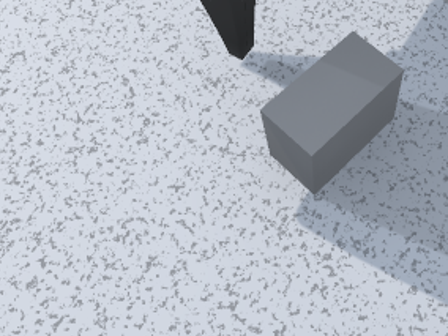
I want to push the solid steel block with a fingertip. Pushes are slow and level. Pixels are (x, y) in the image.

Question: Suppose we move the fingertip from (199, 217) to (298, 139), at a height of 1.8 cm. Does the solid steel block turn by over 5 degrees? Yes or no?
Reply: No
